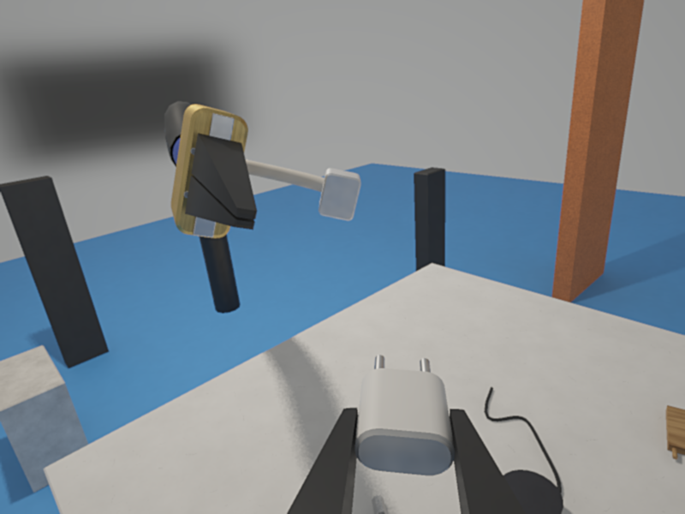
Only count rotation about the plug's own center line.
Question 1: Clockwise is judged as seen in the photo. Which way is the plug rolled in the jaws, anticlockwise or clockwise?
Clockwise
